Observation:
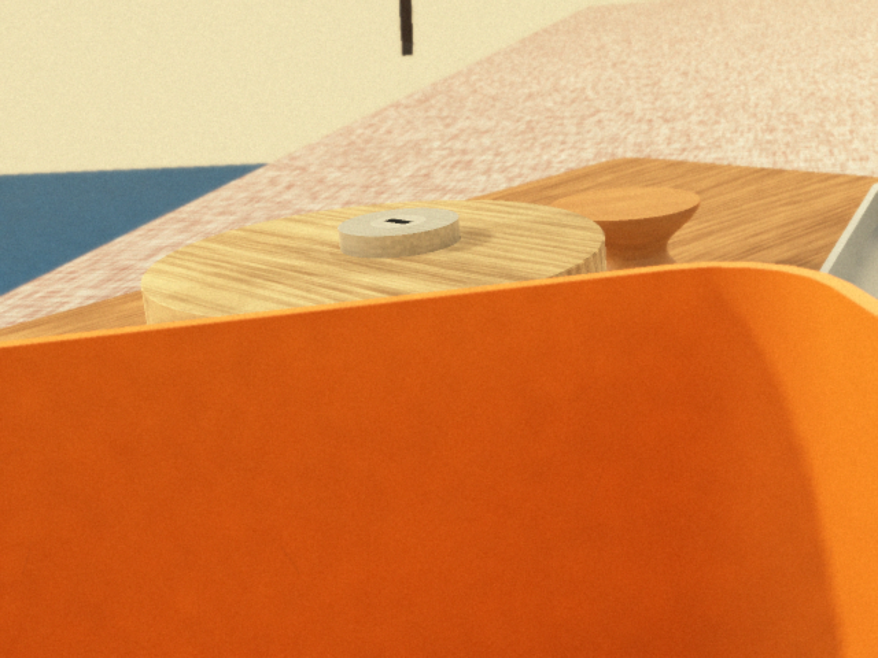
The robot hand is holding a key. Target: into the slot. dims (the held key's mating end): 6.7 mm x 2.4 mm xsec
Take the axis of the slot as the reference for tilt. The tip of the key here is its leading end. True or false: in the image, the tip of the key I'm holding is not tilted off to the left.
False

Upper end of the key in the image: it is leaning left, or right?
right

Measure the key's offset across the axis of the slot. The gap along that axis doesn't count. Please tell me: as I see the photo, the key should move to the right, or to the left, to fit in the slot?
To the left

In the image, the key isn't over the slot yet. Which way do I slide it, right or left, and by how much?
Left, 6 mm

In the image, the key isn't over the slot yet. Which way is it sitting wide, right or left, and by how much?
Right, 6 mm
